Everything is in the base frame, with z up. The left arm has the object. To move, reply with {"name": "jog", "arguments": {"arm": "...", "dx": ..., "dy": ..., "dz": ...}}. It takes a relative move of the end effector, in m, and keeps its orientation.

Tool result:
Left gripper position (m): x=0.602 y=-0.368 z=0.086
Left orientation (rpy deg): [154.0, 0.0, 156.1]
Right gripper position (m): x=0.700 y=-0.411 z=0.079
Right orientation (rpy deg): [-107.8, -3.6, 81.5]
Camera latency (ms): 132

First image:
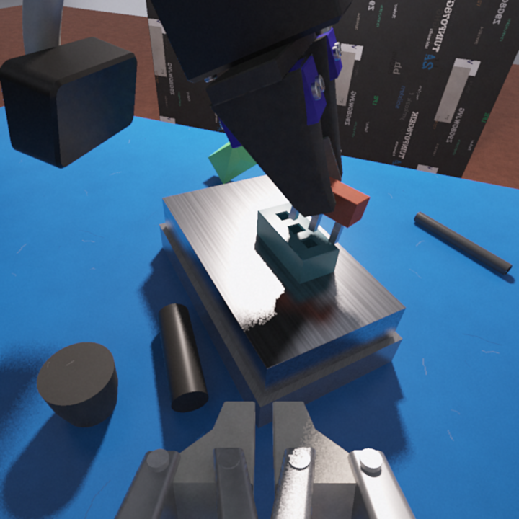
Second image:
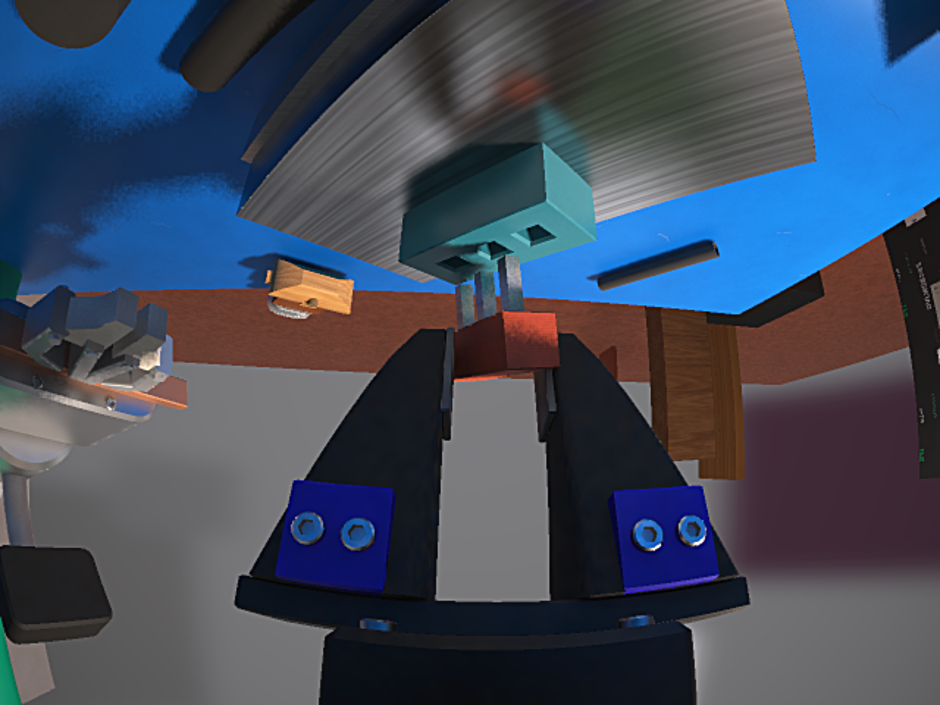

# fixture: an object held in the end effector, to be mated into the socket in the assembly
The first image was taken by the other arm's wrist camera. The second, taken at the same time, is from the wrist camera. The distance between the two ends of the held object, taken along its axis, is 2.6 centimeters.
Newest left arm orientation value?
[154.0, 0.0, 156.1]
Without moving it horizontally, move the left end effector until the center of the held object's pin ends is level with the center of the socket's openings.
{"name": "jog", "arguments": {"arm": "left", "dx": 0.000, "dy": 0.000, "dz": -0.002}}
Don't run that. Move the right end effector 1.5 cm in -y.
{"name": "jog", "arguments": {"arm": "right", "dx": 0.000, "dy": -0.015, "dz": 0.000}}
